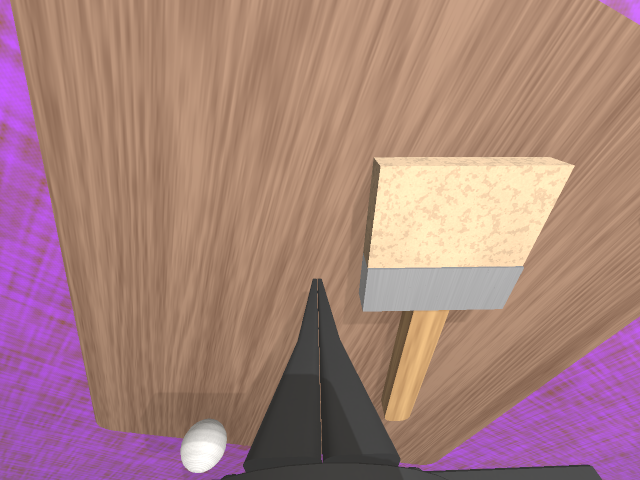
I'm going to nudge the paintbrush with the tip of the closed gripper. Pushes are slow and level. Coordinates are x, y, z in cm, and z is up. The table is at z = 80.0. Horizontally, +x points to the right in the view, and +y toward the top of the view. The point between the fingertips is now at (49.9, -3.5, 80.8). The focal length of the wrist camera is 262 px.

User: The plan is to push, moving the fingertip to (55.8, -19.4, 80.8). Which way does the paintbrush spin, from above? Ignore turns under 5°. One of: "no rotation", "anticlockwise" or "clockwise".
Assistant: no rotation
